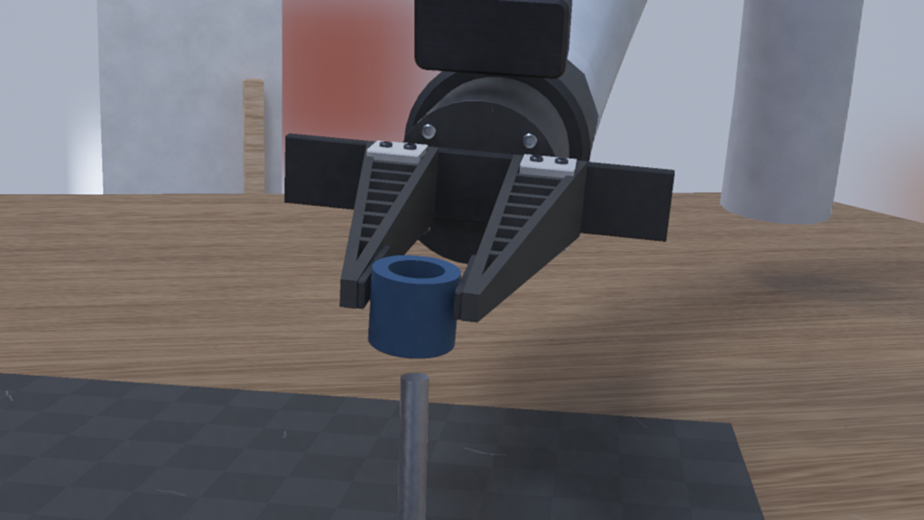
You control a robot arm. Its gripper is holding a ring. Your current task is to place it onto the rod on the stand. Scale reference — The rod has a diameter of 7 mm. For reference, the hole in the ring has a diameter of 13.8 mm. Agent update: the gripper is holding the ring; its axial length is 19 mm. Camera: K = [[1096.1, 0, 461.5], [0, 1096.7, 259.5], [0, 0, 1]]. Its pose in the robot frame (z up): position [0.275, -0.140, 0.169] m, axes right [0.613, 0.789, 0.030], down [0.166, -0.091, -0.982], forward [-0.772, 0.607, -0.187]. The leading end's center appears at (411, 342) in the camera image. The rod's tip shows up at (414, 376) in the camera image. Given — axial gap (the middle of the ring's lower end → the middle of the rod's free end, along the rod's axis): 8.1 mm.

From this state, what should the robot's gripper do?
Swing the ring's top 3 degrees left and 7 degrees away from the camera, pivoting on its leading end. Move the ring 3 mm towards the camera. Then guide it straight on.
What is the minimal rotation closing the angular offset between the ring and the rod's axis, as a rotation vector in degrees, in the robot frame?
[-2, -7, 0]
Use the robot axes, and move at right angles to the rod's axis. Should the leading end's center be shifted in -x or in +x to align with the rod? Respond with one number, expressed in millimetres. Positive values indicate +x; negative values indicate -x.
3
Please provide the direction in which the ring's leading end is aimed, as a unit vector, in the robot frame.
[-0.13, 0.03, -0.99]
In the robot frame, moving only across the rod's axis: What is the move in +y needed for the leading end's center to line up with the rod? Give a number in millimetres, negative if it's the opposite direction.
-1
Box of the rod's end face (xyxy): [400, 372, 429, 381]
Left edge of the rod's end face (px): (400, 376)
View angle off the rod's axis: 73 degrees
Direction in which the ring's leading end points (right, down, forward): [-0.08, 0.95, 0.30]
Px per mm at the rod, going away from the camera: 1.2
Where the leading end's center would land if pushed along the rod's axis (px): (410, 373)
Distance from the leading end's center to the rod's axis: 3 mm
